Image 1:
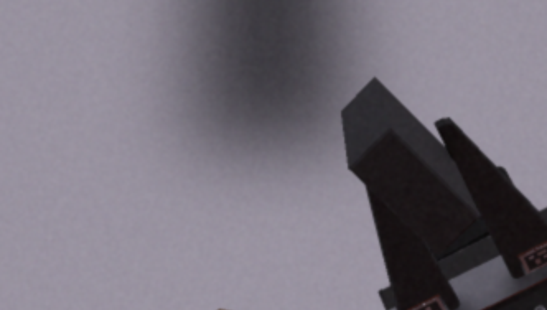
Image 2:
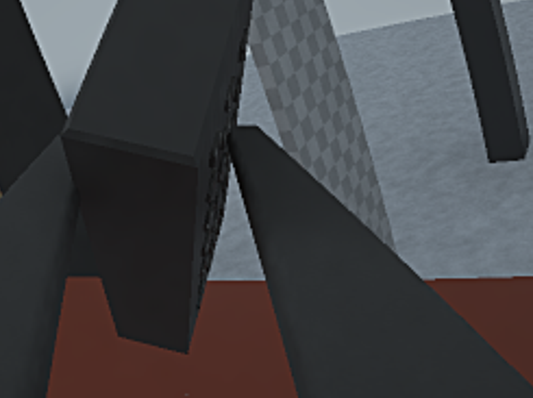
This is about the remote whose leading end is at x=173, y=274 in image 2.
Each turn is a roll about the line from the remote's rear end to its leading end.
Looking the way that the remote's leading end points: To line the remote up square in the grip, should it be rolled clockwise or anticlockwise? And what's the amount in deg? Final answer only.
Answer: anticlockwise, 18°
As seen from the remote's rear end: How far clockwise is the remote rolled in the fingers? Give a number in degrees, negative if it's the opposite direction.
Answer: 18
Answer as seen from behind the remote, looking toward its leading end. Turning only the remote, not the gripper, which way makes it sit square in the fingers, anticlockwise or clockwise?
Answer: anticlockwise
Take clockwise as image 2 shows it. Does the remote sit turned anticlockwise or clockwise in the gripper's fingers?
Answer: clockwise
